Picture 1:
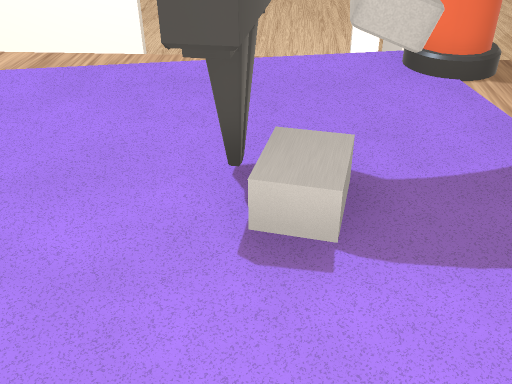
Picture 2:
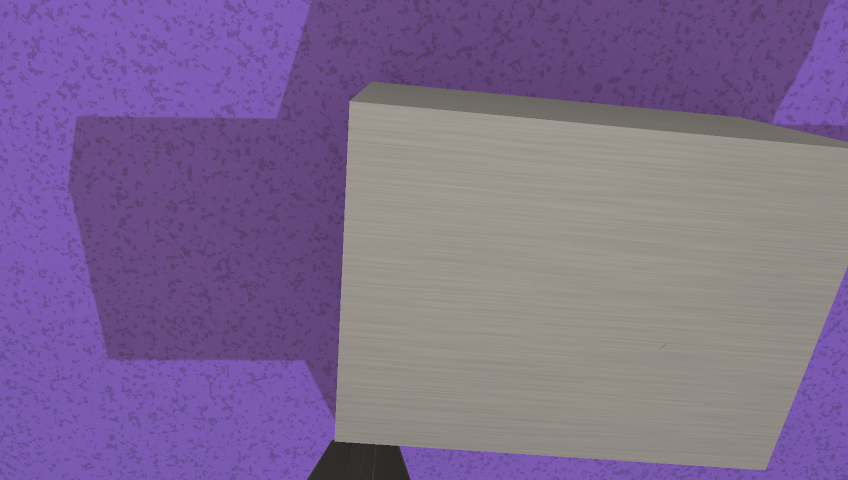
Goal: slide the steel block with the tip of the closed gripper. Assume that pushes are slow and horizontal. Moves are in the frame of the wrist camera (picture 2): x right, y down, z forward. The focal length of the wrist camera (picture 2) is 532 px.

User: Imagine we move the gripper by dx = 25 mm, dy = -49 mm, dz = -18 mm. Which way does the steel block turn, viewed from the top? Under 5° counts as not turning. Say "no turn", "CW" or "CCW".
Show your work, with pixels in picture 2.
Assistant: The push goes from (365, 450) to (496, 205).
In picture 2, it goes mostly up.
The center of mass is at (556, 263). Projected to the push's height, it's at (542, 241).
The push's line passes left of the center of mass.
Pushing up, left of the center of mass, turns it clockwise.
Answer: CW

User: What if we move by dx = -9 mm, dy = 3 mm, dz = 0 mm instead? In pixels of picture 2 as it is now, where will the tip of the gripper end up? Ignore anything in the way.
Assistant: (322, 467)
